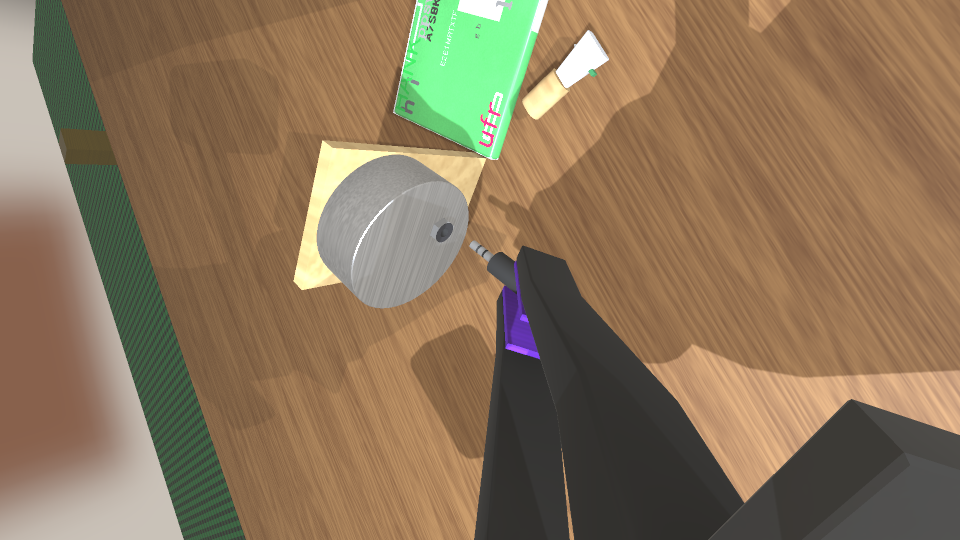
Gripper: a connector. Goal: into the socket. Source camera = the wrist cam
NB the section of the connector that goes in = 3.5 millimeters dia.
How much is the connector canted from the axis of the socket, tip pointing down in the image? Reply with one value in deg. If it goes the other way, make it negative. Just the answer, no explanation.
-1
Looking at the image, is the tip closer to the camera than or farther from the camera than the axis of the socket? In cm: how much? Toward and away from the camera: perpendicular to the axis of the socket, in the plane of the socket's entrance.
0.55 cm farther
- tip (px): (471, 243)
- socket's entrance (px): (444, 232)
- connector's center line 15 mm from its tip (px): (497, 263)
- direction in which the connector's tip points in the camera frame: [-0.67, -0.55, 0.50]
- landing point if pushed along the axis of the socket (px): (455, 230)
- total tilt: 2°
